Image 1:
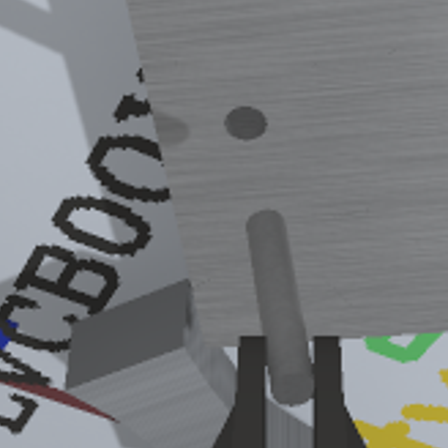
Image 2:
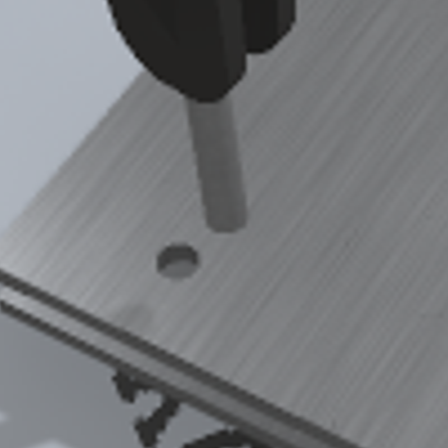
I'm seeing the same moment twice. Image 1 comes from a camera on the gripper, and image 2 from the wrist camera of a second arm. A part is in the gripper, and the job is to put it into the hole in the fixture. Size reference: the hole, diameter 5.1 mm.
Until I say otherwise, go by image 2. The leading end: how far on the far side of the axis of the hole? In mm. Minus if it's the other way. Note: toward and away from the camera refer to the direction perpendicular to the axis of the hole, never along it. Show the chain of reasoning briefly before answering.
Image 2: leading end at (227,218), hole at (177,261)
Image 1: leading end at (265,225), hole at (245,123)
Let g be the gap along the axis, d the offset away from image 2's camera, and s the offset to the right in image 2
s ≈ 6.2 mm
In image 2 it looks 3.7 mm out along the axis: 0.59 g + 0.81 d - 0.02 s = 3.7
In image 1 it looks 11.7 mm out along the axis: 0.64 g - 0.59 d + 0.5 s = 11.7
Solving: g = 10.6 mm, d = -3.0 mm
=> -3.0
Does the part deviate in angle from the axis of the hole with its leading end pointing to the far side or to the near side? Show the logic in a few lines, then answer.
If it were straight, the part would be seen about 37° from end-on
It's seen about 47° from end-on
Its back end leans 47 - 37 = 10° to the far side, so its leading end points to the near side
=> near side
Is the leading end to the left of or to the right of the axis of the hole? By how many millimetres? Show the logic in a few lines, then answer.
Leading end at (227,218), hole at (177,261)
Gap along the axis ≈ 10.6 mm
Pushed straight in, it lands at (235,274)
Its miss has a component of 54.7 px right
Scale that way ≈ 8.8 px/mm
Offset = 54.7 / 8.8 = 6.2 mm
=> right, 6.2 mm
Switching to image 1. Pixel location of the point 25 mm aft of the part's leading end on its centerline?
(290,369)
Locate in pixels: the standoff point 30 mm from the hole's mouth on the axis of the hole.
(240,308)
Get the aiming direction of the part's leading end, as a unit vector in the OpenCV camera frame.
[-0.11, -0.69, 0.71]
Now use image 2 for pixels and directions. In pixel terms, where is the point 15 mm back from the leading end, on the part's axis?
(210,110)
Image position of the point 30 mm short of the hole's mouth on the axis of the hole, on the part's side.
(141,85)
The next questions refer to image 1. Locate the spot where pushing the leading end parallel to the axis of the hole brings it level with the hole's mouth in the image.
(266,165)
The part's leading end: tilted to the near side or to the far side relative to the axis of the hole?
far side
